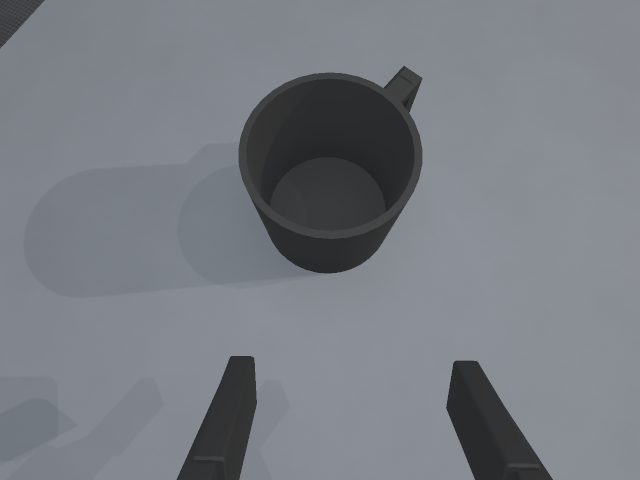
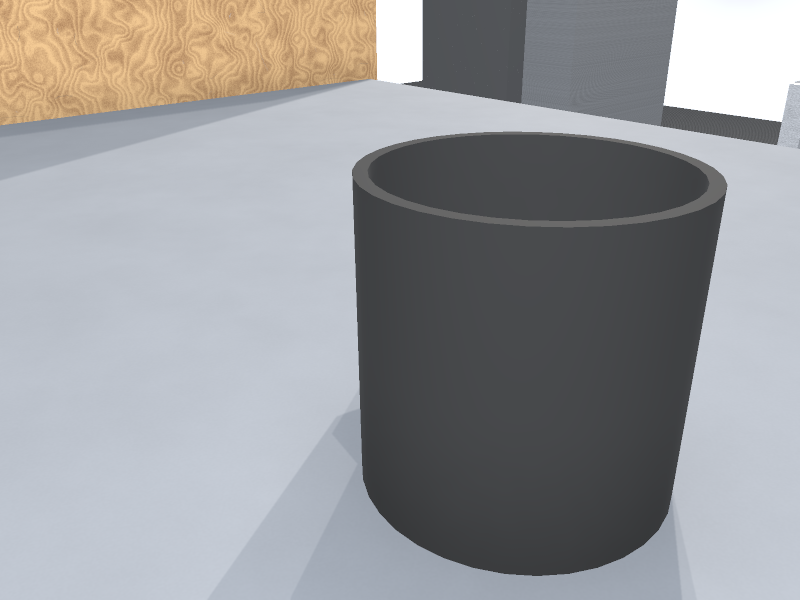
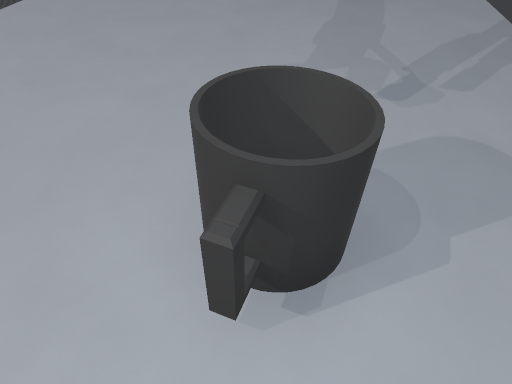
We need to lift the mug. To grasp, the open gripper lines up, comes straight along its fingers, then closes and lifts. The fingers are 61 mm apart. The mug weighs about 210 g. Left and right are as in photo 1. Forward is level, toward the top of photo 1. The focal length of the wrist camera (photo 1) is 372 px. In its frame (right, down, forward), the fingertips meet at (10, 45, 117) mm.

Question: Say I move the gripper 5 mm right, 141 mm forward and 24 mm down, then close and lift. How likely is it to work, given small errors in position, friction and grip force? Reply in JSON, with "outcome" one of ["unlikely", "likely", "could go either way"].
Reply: {"outcome": "unlikely"}

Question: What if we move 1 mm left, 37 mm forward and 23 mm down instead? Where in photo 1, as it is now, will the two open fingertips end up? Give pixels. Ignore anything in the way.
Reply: (266, 277) and (418, 280)

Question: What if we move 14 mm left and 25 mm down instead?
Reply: (231, 374) and (391, 377)
